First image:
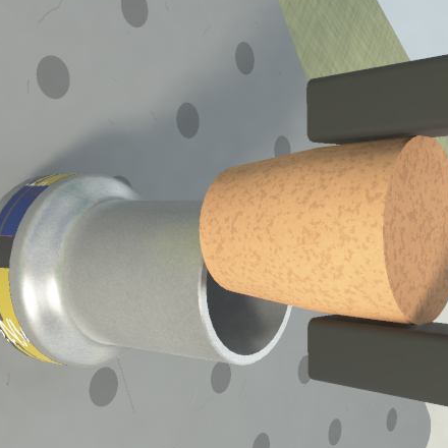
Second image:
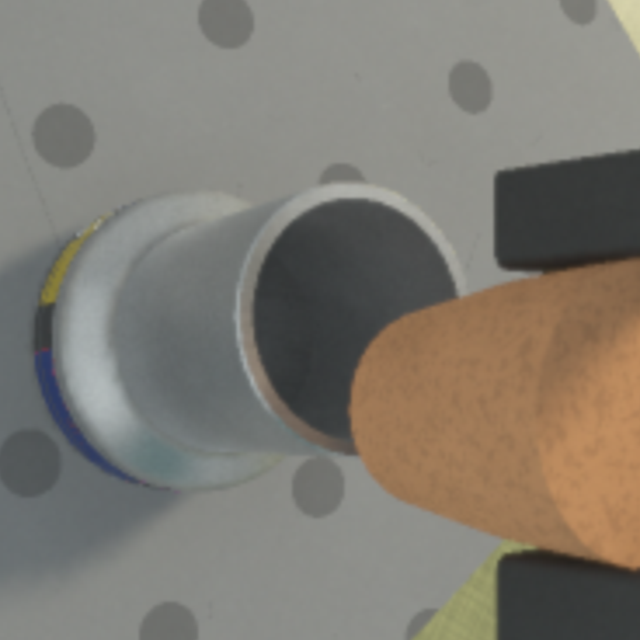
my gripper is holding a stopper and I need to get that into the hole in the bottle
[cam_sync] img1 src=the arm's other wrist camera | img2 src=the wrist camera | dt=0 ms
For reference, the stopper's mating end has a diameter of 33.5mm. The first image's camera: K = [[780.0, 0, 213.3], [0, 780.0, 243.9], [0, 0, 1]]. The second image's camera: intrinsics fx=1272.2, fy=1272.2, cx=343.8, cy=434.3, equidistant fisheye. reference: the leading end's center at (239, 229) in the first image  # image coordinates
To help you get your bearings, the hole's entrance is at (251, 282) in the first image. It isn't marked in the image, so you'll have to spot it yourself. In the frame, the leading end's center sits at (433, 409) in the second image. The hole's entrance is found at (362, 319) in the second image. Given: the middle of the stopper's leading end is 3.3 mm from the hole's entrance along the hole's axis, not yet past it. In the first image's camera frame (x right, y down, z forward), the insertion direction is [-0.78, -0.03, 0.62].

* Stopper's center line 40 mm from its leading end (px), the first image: (408, 230)
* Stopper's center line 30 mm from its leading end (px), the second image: (576, 411)
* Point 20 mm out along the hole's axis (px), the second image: (446, 308)
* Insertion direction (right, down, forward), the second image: [-0.52, -0.01, 0.86]
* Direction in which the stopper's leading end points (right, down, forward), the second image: [-0.52, -0.03, 0.85]
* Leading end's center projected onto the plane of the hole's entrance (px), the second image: (420, 409)
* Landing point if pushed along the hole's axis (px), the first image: (227, 229)
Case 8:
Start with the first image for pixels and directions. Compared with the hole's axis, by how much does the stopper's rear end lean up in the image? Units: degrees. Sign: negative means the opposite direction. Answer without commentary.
1
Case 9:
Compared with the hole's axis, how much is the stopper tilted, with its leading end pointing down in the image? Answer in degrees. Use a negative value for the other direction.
1
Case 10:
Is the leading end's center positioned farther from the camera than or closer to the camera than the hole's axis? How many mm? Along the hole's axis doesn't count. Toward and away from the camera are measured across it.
Closer, 10.5 mm
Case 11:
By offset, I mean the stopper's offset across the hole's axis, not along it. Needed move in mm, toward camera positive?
-10.5 mm
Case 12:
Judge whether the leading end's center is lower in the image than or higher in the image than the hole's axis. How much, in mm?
Higher, 11.9 mm
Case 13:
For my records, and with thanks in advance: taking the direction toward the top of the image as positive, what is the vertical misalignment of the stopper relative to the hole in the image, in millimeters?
+11.9 mm
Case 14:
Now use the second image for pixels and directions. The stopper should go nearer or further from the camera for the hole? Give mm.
Nearer, 8.9 mm.
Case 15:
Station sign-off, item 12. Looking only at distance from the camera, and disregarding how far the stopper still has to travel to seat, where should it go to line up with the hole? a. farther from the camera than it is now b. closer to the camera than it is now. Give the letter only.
b
